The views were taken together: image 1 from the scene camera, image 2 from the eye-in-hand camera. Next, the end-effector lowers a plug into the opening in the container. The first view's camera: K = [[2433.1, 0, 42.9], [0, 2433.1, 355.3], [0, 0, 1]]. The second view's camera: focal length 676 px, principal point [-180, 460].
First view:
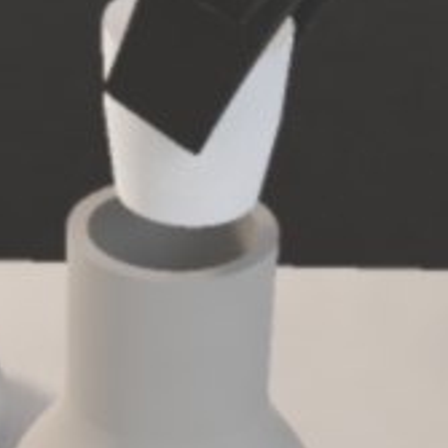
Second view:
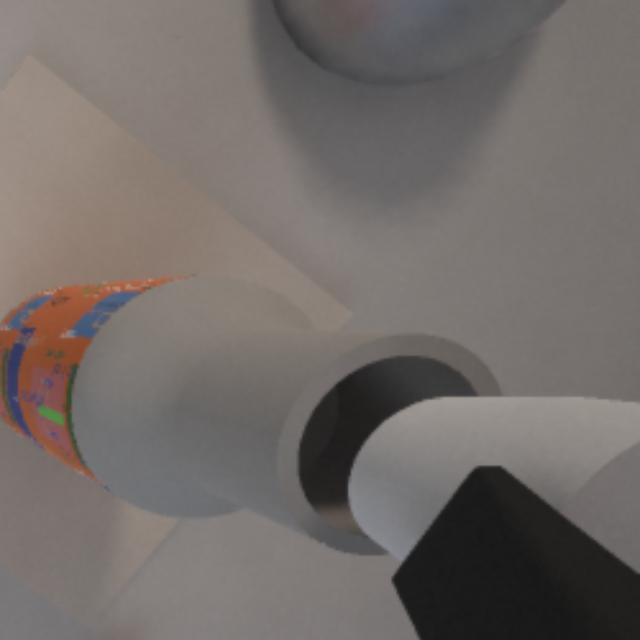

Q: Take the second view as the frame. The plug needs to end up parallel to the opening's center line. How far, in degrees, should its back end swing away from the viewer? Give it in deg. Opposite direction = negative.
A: 1
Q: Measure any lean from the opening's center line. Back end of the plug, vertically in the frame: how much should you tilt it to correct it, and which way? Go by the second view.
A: 2°, up
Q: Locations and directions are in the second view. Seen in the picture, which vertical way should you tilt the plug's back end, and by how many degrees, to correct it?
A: Up, 2°
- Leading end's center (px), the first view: [187, 189]
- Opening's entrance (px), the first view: [172, 228]
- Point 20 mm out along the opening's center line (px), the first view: [177, 117]
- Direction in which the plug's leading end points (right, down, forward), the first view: [-0.03, 0.83, 0.56]
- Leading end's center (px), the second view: [431, 476]
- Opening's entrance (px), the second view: [391, 448]
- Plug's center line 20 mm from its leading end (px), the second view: [585, 526]
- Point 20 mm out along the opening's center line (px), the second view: [526, 482]
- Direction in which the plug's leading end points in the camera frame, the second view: [0.02, -0.25, 0.97]
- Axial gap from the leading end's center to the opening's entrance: 7.9 mm
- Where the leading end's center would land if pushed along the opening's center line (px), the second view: [385, 464]
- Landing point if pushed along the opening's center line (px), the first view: [185, 232]
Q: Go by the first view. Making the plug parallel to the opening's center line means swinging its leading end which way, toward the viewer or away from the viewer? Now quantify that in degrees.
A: Toward, 2°
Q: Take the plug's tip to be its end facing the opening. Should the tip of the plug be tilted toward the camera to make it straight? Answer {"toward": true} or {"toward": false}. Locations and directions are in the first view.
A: {"toward": true}
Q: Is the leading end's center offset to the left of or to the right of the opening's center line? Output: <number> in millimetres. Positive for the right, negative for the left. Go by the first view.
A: 2.0
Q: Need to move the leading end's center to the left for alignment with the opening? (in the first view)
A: Yes
